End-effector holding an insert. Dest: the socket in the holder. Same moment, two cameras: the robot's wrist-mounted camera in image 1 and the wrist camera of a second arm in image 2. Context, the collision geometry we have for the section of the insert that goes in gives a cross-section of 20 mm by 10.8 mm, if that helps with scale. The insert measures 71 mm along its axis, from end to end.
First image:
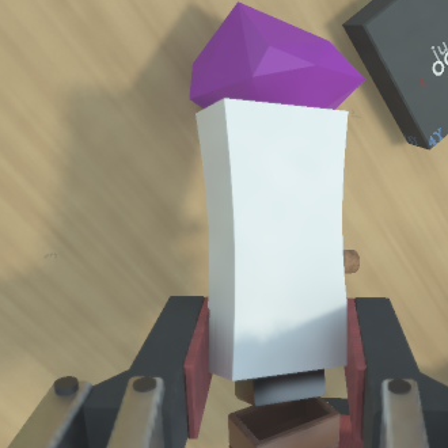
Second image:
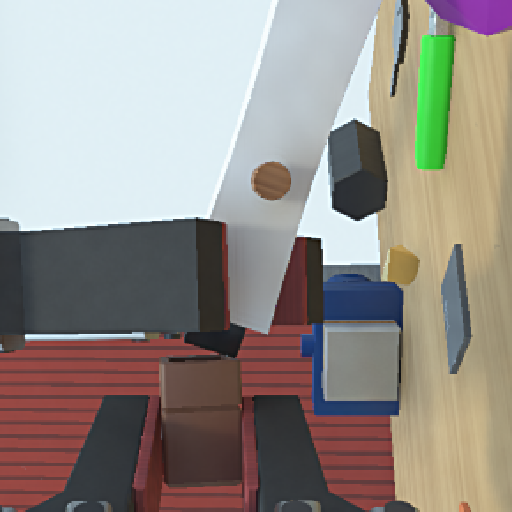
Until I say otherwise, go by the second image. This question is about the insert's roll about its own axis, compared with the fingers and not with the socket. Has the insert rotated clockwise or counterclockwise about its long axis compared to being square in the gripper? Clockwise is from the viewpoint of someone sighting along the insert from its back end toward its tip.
counterclockwise
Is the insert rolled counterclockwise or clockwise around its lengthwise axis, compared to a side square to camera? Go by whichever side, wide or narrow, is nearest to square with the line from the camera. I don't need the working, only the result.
counterclockwise
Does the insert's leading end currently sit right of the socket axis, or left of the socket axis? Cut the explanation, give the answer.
right
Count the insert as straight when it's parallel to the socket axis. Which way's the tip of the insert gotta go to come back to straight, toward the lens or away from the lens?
Toward
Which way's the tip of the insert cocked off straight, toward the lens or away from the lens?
Away
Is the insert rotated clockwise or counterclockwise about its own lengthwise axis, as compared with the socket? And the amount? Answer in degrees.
2° clockwise
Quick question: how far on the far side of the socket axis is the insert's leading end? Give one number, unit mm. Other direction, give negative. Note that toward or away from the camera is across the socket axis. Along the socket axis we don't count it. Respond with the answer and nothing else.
0
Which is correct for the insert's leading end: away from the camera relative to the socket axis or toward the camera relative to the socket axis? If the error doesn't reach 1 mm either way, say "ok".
ok
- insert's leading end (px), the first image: (280, 397)
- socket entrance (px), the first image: (284, 413)
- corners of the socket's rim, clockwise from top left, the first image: (237, 415), (305, 390), (330, 412), (259, 439)
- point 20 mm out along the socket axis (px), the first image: (284, 343)
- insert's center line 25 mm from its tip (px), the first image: (277, 297)
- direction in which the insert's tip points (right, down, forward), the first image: [0.03, 1.00, 0.02]
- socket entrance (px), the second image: (197, 357)
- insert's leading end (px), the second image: (208, 340)
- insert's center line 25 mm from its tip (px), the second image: (248, 221)
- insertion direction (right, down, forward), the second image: [0.04, 1.00, 0.06]
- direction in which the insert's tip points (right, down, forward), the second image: [-0.31, 0.93, 0.19]
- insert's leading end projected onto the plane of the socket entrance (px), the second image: (209, 357)
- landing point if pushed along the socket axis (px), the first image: (280, 408)
